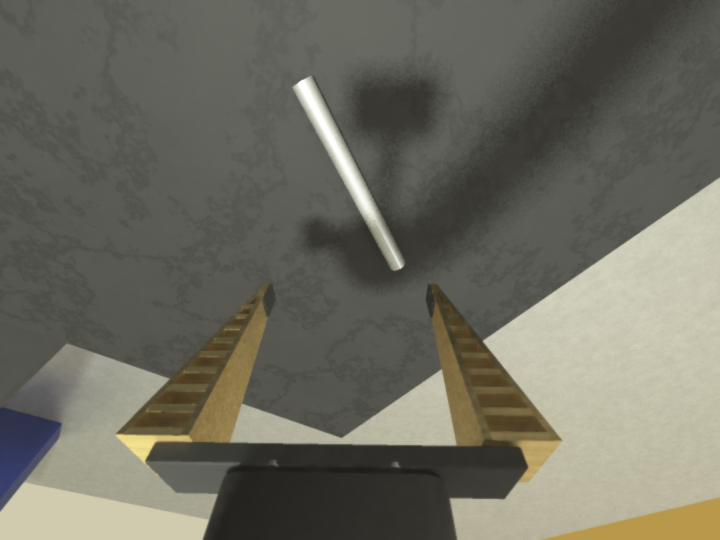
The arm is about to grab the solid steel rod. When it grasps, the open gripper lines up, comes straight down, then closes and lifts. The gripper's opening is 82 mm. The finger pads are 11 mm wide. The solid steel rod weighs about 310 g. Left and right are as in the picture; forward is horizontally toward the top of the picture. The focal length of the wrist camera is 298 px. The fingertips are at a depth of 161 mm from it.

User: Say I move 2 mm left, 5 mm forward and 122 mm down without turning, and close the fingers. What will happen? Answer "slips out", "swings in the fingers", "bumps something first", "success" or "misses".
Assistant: misses

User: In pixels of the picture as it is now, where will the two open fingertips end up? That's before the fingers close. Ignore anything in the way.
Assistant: (306, 195) and (402, 194)
